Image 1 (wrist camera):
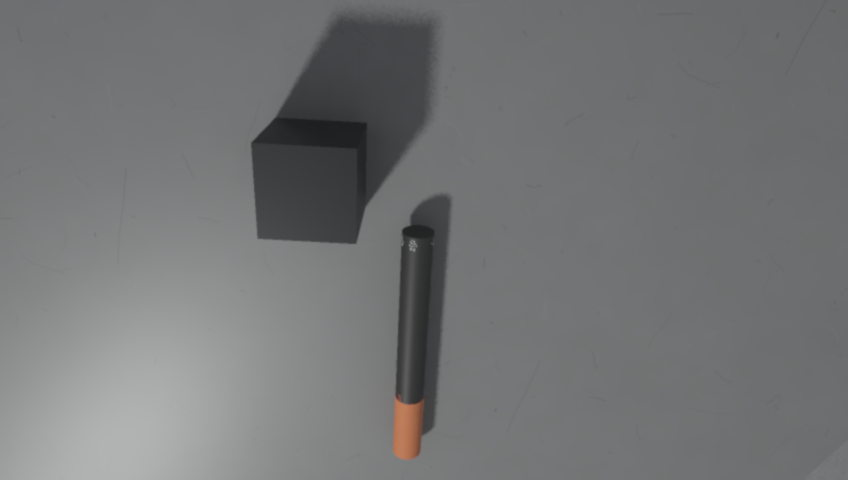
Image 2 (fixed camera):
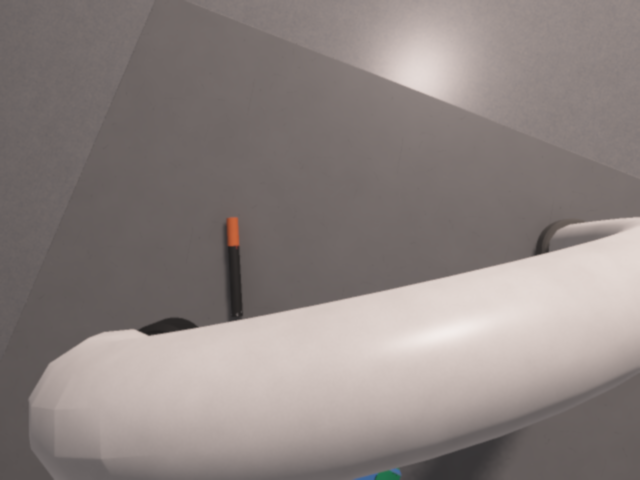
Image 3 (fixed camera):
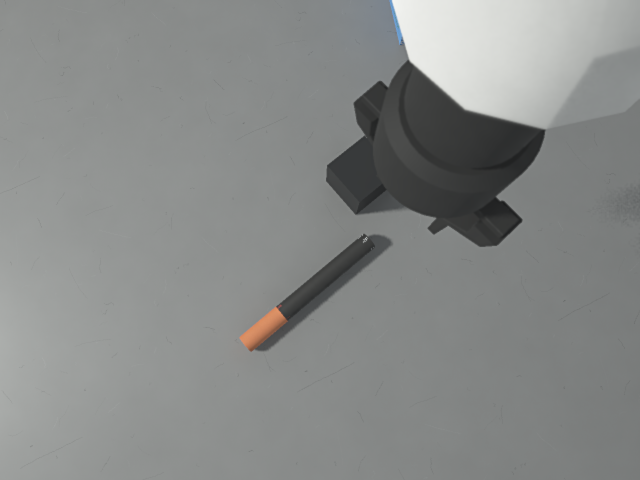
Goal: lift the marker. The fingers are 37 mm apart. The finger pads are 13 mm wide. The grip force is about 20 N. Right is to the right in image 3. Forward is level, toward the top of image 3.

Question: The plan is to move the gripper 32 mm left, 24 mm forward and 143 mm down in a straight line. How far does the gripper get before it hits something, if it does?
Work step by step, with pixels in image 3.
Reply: Path of the gripper's tip: (412, 198) to (344, 218)
Height above the table: 169 mm to 26 mm
Nothing is in the way.
Answer: All the way
